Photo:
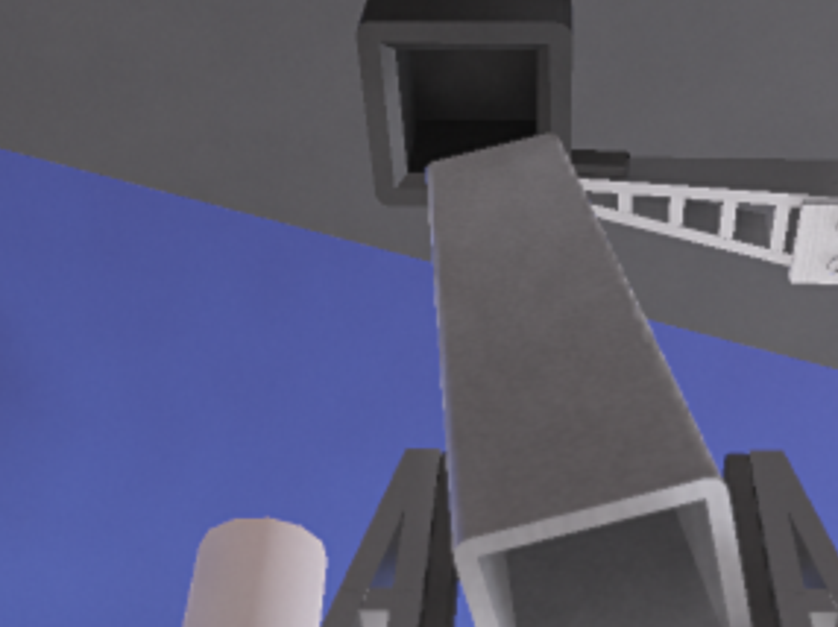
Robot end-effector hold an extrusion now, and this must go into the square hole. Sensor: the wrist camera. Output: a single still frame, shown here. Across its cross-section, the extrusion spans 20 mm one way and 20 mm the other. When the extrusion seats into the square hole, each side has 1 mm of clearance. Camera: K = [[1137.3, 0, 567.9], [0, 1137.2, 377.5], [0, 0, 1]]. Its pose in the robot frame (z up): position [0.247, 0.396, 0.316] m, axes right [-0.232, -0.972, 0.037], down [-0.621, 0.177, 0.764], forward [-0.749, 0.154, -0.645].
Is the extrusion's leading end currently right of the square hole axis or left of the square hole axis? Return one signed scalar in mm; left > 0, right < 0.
-7.2

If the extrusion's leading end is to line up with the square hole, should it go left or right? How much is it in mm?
left, 7.2 mm

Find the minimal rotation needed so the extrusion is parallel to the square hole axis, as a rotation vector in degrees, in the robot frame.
[-11, -13, 2]

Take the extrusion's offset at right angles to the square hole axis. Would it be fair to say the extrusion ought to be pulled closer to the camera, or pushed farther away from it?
pulled

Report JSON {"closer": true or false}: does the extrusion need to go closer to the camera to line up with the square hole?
{"closer": true}

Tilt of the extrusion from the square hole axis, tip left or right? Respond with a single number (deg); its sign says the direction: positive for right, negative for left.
-5.4

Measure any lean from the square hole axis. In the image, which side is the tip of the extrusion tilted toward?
Left

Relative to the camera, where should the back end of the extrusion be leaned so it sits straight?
Away from the camera

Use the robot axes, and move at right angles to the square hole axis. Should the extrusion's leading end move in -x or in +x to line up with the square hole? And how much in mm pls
+x, 5.3 mm

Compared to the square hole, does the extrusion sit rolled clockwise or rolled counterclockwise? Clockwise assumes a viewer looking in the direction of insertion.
counterclockwise

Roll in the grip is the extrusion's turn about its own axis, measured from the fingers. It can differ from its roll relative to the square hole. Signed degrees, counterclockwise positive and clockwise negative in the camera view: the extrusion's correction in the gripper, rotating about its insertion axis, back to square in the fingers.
-12.5°

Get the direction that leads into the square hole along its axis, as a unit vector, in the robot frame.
[-0.15, 0.00, -0.99]
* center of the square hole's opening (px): [468, 120]
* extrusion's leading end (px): [507, 211]
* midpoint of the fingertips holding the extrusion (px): [593, 470]
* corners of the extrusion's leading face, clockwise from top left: [423, 164], [558, 130], [585, 256], [458, 288]
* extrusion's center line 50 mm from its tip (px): [545, 356]
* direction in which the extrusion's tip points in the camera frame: [-0.13, -0.45, 0.89]
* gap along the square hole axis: 20.6 mm
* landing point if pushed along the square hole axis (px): [512, 141]
